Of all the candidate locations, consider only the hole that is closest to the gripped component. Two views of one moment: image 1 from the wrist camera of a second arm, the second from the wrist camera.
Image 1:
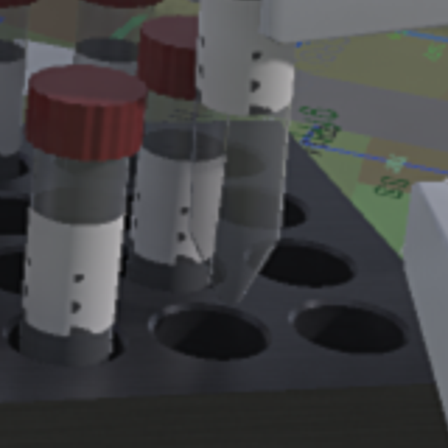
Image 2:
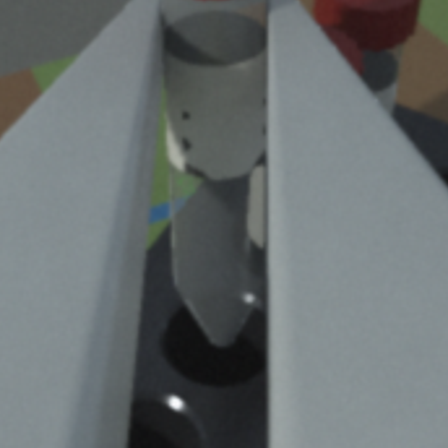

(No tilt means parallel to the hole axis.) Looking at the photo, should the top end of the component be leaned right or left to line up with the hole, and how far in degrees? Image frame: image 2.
Right, 3°
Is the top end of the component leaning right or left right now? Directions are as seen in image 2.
Left
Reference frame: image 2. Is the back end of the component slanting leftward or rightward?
It slants leftward.
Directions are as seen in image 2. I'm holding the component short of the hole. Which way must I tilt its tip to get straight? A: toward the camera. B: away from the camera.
B
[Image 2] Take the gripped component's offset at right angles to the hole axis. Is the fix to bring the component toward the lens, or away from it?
Away from the lens, 3.5 mm.
